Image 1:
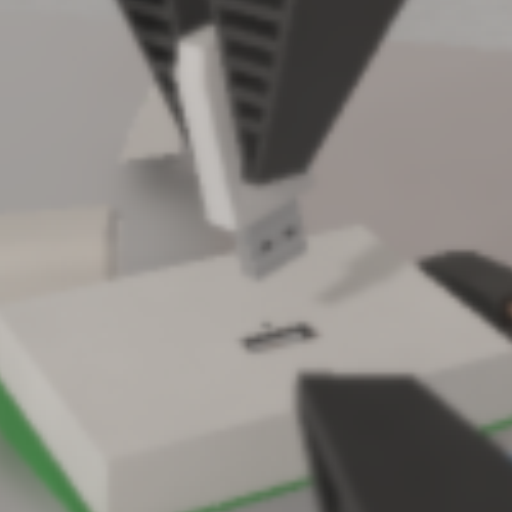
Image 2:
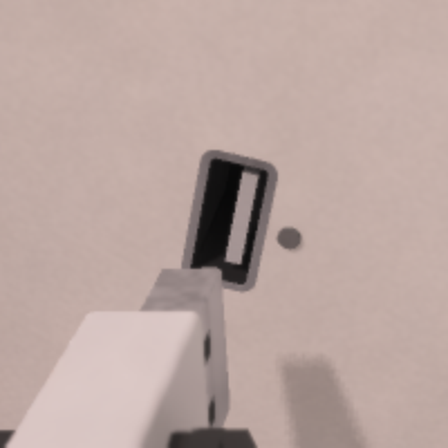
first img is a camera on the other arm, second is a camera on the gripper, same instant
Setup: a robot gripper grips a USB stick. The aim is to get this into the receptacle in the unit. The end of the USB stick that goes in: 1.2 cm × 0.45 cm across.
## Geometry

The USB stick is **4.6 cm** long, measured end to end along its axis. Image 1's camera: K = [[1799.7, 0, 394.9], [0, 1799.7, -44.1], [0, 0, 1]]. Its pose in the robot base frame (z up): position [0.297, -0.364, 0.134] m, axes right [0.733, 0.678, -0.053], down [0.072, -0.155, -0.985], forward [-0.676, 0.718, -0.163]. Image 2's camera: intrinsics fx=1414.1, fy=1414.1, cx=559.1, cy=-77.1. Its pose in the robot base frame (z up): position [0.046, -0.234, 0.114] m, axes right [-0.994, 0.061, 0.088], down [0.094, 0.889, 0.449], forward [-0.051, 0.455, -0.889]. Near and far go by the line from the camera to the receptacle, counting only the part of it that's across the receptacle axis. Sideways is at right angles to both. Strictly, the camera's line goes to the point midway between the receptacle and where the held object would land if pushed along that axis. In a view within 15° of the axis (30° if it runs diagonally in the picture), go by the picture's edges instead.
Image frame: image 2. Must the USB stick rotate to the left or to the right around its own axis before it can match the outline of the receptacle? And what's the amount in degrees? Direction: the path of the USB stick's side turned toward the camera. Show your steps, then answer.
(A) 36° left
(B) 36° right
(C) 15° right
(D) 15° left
Across its tip, its midline runs from (166, 339) to (226, 338)
Matched to the receptacle, that would run from (167, 332) to (226, 345)
So it's rolled about 15° to the left
=> C
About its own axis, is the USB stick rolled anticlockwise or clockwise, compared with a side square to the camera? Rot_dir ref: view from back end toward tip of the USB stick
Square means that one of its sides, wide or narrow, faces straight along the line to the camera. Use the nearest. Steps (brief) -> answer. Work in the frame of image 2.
Across its tip, its midline runs from (166, 339) to (226, 338)
Square to the camera, that would run from (168, 327) to (224, 349)
So it's rolled about 25° anticlockwise
=> anticlockwise
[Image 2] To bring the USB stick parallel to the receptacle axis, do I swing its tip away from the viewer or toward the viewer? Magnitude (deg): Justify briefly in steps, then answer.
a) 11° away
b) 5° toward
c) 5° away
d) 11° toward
If it were straight, the USB stick would be seen about 44° from end-on
It's seen about 33° from end-on
Its back end leans 44 - 33 = 11° toward the viewer, so its tip points away from the viewer
=> d
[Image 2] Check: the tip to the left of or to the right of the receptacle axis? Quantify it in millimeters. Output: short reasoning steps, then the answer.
Tip at (196, 338), receptacle at (228, 222)
Gap along the axis ≈ 14.0 mm
Pushed straight in, it lands at (241, 225)
Its miss has a component of 13.3 px to the right
Scale that way ≈ 11.92 px/mm
Offset = 13.3 / 11.92 = 1.1 mm
=> right, 1.1 mm
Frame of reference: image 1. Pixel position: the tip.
(275, 263)
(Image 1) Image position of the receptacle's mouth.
(279, 338)
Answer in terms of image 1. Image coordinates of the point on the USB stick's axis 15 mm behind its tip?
(259, 189)
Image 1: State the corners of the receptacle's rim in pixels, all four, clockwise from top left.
(241, 340), (304, 324), (316, 336), (253, 352)
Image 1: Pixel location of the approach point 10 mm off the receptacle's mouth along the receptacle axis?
(278, 287)
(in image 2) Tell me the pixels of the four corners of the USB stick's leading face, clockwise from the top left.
(161, 266), (221, 266), (231, 408), (172, 409)
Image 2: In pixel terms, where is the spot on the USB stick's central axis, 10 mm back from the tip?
(162, 415)
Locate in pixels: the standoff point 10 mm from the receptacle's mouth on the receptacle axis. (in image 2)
(196, 300)
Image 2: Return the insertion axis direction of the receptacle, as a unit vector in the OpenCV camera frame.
[0.04, -0.42, 0.91]
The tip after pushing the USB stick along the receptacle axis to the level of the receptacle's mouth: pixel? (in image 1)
(276, 335)
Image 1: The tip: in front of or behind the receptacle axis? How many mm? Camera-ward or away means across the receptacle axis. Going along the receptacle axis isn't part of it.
behind, 1.0 mm
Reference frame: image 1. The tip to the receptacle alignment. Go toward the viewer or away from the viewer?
toward
